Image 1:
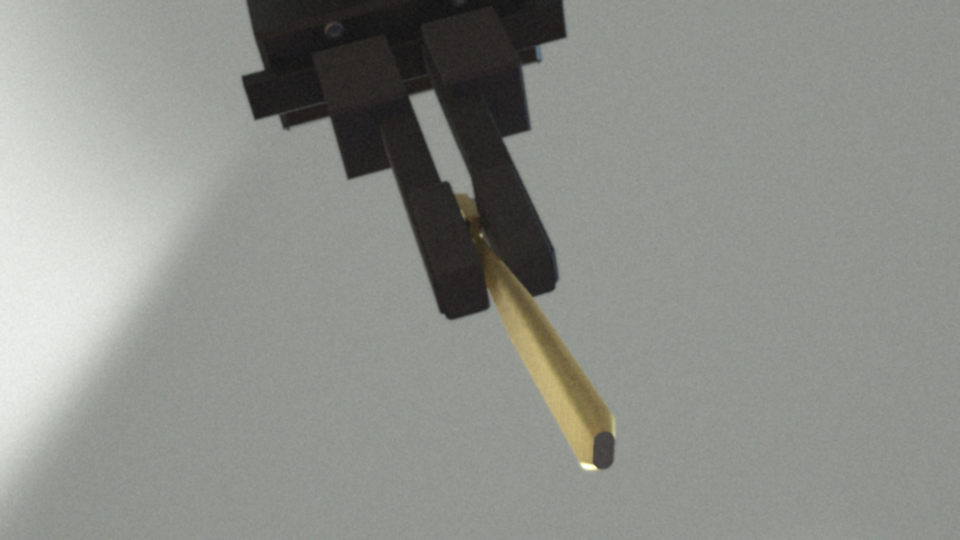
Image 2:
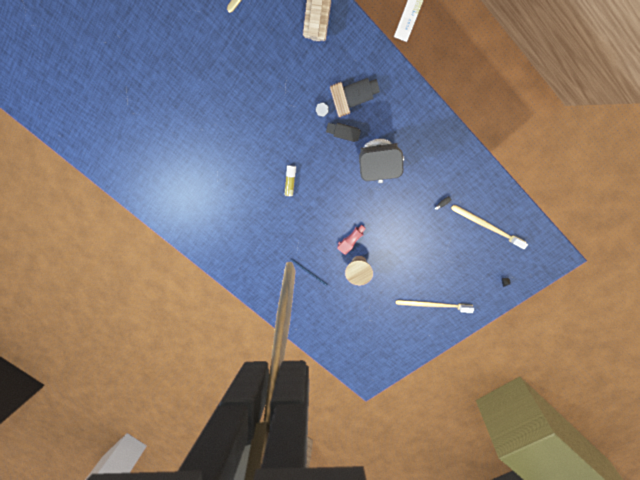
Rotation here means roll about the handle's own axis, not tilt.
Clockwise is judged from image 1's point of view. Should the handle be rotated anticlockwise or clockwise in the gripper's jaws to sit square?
anticlockwise

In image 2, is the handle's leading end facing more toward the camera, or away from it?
away

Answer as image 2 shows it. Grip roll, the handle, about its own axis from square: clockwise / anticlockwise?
anticlockwise
